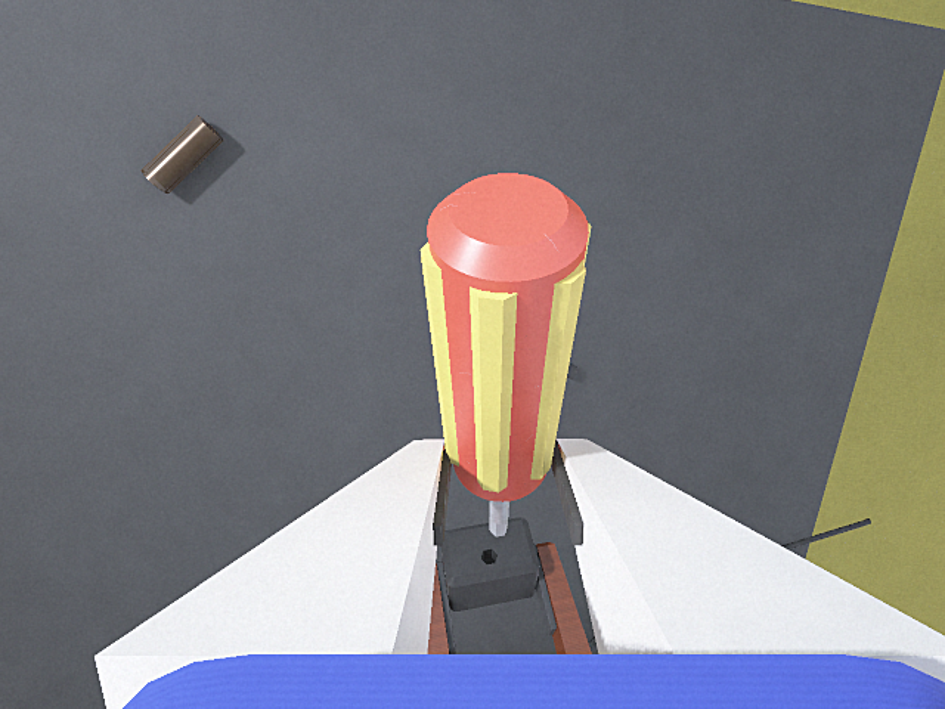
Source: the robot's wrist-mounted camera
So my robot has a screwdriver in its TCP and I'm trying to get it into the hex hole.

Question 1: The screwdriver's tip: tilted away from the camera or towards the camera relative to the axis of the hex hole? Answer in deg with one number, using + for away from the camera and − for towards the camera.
6
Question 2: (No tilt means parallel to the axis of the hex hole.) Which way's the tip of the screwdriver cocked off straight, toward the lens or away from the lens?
Away
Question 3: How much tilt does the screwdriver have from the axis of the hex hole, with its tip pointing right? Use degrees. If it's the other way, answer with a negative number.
0
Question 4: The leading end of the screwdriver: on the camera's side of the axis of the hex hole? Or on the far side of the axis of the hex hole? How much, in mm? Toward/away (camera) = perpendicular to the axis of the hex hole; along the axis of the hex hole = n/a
2.7 mm to the camera's side
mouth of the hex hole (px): (489, 556)
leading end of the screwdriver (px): (498, 529)
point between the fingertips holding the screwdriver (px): (500, 446)
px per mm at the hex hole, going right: 3.2
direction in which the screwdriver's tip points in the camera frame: [0.03, 0.63, 0.78]
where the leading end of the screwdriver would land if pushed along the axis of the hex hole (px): (497, 565)
